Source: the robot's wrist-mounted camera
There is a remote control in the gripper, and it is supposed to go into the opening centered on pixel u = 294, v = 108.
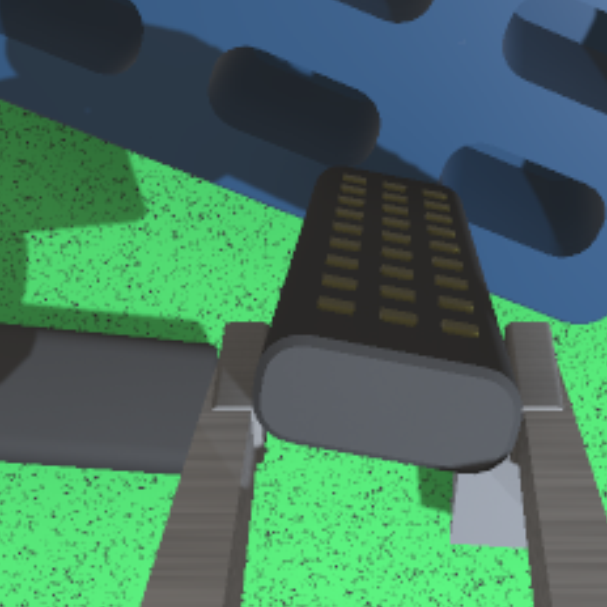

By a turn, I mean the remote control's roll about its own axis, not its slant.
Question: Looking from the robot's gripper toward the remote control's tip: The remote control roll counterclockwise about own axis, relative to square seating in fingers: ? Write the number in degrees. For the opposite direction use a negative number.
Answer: -11.0

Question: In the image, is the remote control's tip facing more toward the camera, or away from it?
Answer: away

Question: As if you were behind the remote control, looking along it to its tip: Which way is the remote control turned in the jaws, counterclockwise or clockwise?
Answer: clockwise

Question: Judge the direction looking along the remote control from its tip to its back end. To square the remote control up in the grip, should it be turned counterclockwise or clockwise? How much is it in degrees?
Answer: 11.0 degrees clockwise

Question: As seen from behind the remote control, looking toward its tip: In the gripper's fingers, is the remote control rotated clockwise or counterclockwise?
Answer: clockwise
